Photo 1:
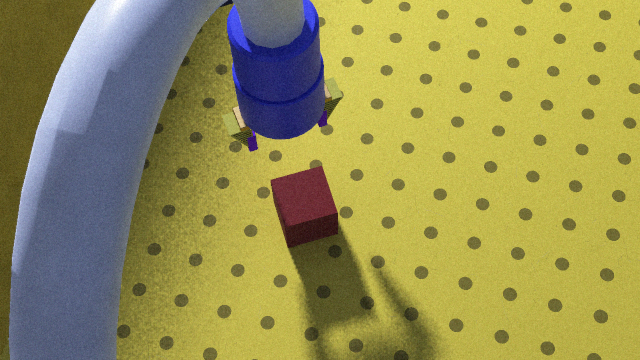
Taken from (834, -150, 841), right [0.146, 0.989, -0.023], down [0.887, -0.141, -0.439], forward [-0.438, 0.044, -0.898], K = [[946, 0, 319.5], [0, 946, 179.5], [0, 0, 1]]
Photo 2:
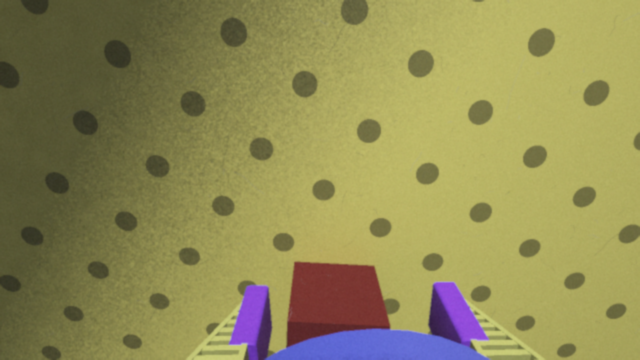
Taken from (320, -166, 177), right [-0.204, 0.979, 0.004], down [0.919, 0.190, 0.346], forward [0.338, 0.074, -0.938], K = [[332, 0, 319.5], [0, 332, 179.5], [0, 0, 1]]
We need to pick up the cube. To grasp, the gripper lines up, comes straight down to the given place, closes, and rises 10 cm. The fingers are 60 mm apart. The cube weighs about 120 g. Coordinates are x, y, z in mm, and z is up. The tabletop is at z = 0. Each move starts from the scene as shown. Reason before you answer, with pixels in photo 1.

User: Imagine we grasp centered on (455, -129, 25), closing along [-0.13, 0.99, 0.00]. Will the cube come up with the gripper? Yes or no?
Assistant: Open fingertips: (272, 209) and (333, 193)
Their height above the table: 25 mm
Way in: clear.
The fingers overlap it by 26 mm from their tips.
Width at the pads: 50 mm
Once gripped, the pads press on it head-on.
Weight: about 120 g
Center of mass: (304, 207), 7 mm horizontally from the middle of where it's gripped
The pads can hold that.
Answer: Yes

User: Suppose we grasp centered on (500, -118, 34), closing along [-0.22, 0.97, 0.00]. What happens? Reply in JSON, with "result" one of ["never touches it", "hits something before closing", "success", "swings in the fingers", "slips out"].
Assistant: Open fingertips: (291, 249) and (351, 227)
Their height above the table: 34 mm
Way in: clear.
Between the pads: nothing. They close 3 mm to the side of it.
Answer: {"result": "never touches it"}

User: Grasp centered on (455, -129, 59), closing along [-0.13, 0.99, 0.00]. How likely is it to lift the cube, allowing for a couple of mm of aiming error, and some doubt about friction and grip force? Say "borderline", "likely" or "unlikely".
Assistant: Open fingertips: (270, 193) and (333, 177)
Their height above the table: 59 mm
Way in: clear.
Between the pads: nothing. They close 8 mm short of it.
Answer: unlikely
